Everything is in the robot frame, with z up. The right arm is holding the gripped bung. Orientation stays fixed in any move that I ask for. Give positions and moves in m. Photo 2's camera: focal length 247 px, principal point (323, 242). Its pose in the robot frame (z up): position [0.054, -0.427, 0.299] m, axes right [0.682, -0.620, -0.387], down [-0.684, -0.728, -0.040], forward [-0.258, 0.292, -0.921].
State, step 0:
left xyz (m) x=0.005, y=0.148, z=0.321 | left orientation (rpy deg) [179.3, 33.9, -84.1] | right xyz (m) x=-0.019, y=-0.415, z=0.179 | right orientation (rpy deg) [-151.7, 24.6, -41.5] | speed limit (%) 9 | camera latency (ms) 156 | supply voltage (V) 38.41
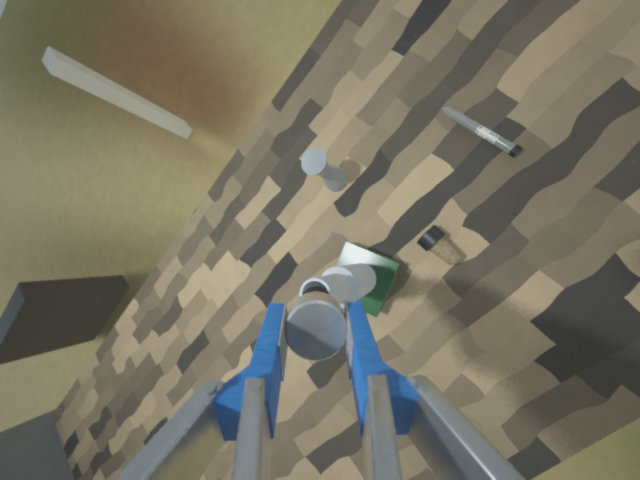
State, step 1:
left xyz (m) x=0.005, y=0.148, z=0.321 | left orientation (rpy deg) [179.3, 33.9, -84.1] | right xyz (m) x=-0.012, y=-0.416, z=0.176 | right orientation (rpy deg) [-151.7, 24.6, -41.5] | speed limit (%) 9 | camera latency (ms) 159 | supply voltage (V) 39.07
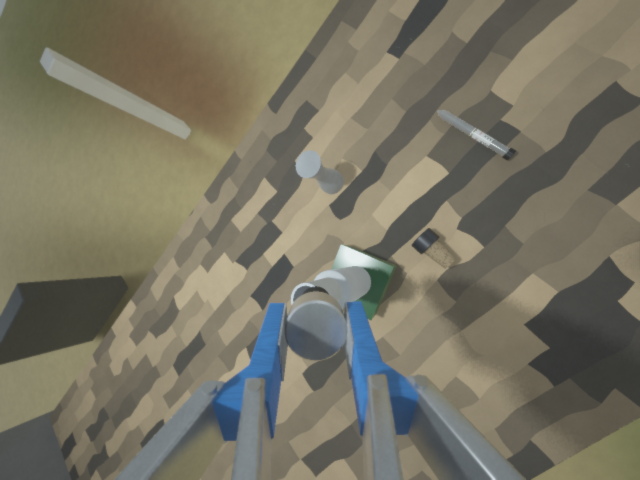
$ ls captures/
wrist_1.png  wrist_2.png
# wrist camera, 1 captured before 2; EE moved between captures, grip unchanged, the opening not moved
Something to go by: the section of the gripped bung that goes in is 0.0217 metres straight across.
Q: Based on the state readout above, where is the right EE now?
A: x=-0.012, y=-0.416, z=0.176

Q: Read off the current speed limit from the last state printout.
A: 9%
